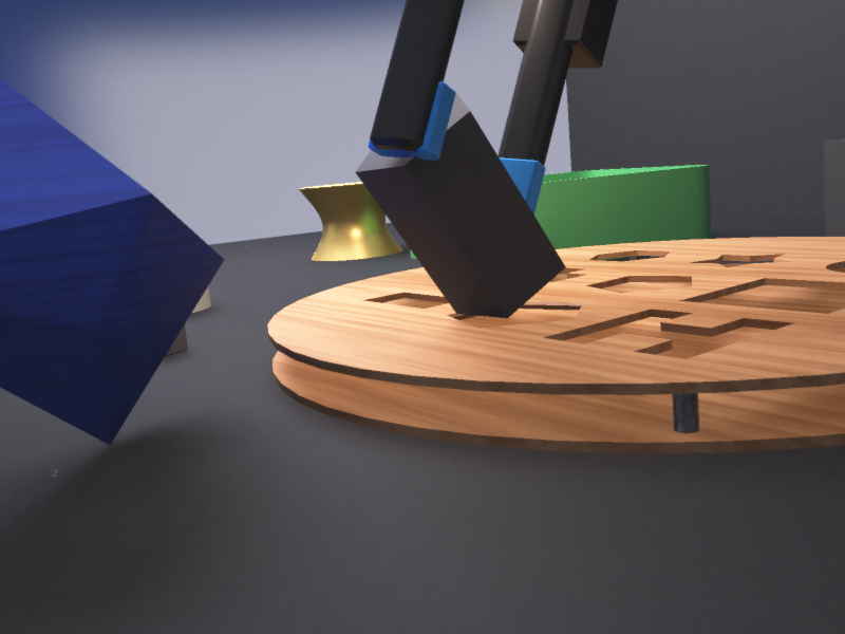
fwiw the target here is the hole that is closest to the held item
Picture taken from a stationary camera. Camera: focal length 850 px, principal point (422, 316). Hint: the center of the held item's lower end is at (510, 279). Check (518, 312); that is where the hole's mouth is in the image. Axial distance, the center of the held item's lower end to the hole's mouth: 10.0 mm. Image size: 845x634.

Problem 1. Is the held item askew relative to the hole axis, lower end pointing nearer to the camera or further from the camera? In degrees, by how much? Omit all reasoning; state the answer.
24.3° further
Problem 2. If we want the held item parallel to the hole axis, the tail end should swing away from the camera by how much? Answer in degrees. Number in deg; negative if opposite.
24.3
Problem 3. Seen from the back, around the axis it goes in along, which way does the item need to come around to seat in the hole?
Clockwise
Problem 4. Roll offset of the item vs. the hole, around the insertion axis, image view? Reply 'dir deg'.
ccw 19.3
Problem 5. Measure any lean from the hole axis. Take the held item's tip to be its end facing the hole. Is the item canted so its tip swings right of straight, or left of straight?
Right
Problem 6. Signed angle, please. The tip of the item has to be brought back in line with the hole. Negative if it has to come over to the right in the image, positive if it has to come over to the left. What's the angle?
25.1°
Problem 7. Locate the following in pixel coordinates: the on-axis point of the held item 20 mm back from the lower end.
(476, 228)
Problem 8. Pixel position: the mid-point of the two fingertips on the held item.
(456, 189)
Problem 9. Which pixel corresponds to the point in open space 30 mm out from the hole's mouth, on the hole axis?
(511, 210)
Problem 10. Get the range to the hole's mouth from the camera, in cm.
25.3 cm
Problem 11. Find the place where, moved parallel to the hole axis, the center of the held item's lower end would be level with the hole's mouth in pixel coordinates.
(512, 313)
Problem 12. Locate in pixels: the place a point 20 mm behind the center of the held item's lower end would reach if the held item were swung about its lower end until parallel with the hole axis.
(505, 211)
